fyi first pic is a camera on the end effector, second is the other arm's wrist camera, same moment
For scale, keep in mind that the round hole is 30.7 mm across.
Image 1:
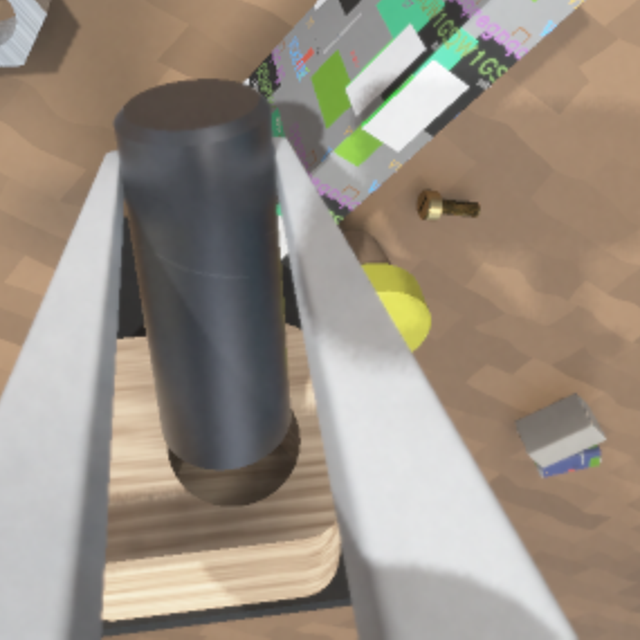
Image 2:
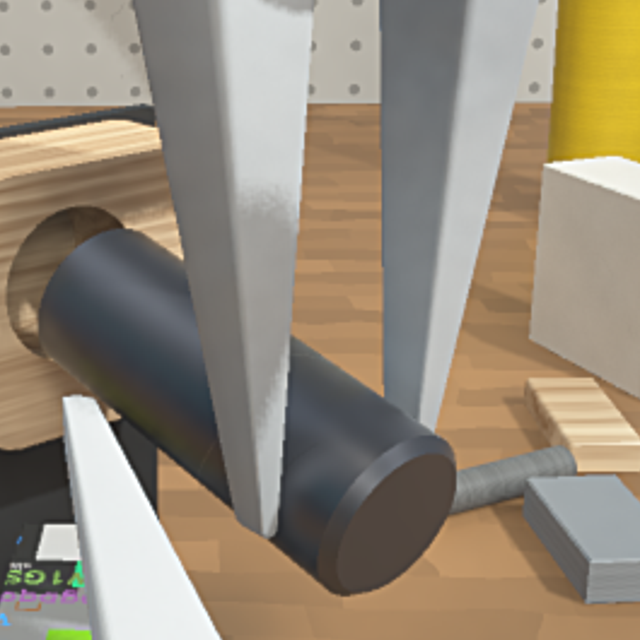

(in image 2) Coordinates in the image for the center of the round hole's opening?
[73, 284]
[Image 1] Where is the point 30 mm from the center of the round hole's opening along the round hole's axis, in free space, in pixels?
[227, 357]
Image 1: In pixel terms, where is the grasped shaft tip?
[227, 421]
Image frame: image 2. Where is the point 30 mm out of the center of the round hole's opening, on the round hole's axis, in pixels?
[171, 325]
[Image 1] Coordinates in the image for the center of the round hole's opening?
[233, 437]
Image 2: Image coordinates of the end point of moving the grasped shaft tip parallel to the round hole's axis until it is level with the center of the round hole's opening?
[79, 287]
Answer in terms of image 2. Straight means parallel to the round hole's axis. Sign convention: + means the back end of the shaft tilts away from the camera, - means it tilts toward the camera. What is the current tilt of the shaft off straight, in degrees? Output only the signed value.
+8
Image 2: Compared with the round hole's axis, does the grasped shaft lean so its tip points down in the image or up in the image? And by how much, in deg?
Up, 11 degrees
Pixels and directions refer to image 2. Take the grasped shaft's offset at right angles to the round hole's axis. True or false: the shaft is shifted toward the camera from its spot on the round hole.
False
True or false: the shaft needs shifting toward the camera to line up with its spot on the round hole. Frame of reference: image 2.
True
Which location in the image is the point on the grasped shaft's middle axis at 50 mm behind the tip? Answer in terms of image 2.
[273, 430]
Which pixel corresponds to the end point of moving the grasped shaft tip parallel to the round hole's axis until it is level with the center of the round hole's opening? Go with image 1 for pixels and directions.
[228, 434]
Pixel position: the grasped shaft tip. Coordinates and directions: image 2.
[95, 294]
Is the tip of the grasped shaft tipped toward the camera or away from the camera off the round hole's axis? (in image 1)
Toward
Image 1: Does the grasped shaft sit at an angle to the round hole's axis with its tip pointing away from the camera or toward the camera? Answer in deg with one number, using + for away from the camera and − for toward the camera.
-13
